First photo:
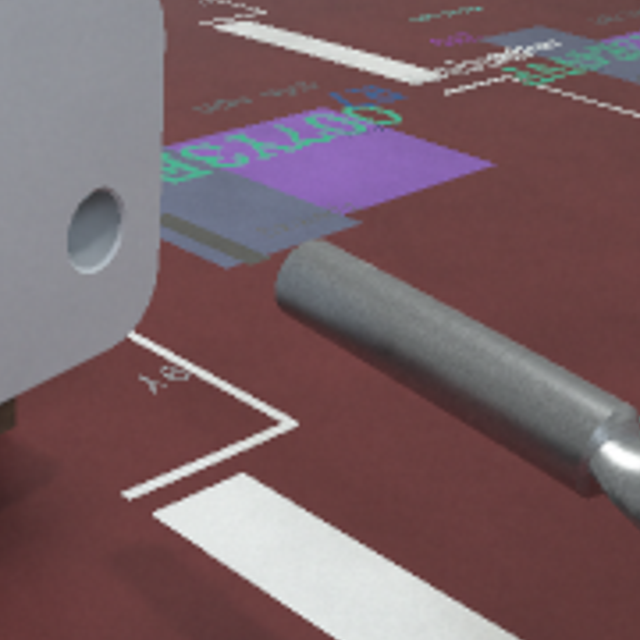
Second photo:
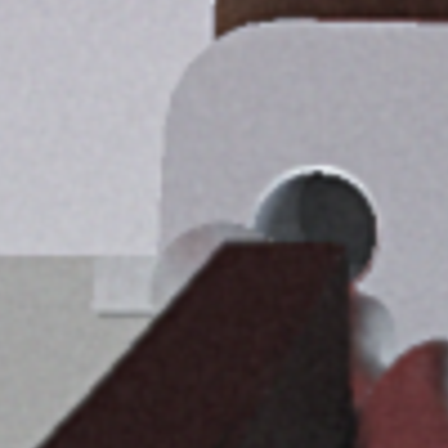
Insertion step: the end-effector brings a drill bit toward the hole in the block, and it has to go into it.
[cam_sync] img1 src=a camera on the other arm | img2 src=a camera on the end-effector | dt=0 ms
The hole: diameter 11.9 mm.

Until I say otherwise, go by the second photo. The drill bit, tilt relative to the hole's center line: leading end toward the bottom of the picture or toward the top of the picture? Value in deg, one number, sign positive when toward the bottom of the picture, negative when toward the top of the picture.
1
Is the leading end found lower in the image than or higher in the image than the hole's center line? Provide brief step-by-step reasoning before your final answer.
Leading end at (216, 287), hole at (314, 233)
Gap along the axis ≈ 33.1 mm
Pushed straight in, it lands at (276, 250)
Its miss has a component of 16.8 px toward the bottom of the picture
Scale that way ≈ 10.49 px/mm
Offset = 16.8 / 10.49 = 1.6 mm
Answer: Lower
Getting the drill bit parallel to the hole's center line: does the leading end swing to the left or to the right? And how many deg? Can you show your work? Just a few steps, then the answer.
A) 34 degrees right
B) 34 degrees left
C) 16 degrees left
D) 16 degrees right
Leading end at (216, 287)
50 mm back along its center line: (298, 351)
If it were straight, that would be at (84, 366)
The difference has a component of 208.4 px to the right
At about 15.12 px/mm, that's 208.4 / 15.12 = 13.8 mm
Its back end leans asin(13.8 / 50) = 16° that way, so its leading end points to the left
Answer: D
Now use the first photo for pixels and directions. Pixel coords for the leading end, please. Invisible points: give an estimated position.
(301, 275)
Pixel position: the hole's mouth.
(97, 230)
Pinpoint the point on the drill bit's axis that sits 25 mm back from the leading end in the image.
(434, 351)
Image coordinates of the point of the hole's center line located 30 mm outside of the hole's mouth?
(267, 288)
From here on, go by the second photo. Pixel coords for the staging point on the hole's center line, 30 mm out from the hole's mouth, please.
(265, 263)
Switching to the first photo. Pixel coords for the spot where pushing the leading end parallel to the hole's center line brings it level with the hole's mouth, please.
(113, 213)
